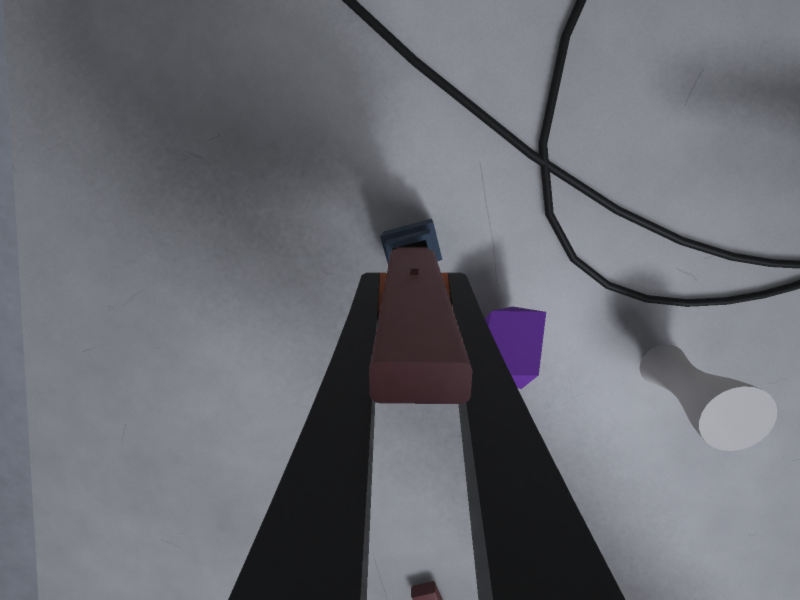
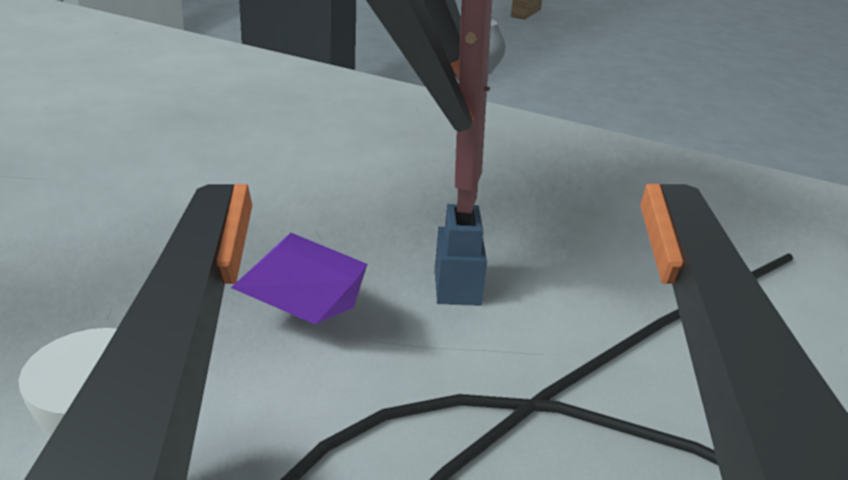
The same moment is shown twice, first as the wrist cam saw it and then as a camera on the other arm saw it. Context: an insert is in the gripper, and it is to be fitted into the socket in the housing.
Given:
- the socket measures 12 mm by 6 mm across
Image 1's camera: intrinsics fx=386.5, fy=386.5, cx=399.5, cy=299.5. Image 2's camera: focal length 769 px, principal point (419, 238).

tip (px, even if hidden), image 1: (412, 253)
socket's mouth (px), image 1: (411, 252)
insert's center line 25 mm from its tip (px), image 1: (413, 272)
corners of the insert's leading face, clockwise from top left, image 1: (397, 247), (426, 247), (426, 259), (397, 259)
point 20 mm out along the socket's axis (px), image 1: (410, 263)
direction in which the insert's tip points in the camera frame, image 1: [0.02, -0.33, 0.94]
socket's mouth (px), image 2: (464, 216)
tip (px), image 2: (467, 204)
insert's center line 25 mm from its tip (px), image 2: (470, 131)
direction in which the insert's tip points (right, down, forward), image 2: [-0.01, 0.85, 0.52]
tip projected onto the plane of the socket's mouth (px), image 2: (465, 217)
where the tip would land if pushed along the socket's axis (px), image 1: (412, 251)
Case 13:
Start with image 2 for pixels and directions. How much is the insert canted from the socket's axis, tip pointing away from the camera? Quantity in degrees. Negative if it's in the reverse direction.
1.0
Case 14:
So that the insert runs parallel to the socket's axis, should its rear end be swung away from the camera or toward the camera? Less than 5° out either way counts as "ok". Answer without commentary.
ok
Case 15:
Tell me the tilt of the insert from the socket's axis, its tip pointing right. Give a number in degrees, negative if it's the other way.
3.0
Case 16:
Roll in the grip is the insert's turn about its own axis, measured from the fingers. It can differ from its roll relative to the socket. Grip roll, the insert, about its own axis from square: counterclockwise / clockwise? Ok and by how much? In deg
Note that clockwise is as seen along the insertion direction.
clockwise, 0.1°
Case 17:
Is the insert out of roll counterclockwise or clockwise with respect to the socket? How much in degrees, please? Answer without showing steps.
clockwise, 15.2°
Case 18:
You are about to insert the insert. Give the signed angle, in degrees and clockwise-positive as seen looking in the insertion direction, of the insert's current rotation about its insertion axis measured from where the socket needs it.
+15.2°
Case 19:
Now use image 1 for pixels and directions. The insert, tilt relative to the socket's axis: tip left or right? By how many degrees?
left, 1.4°
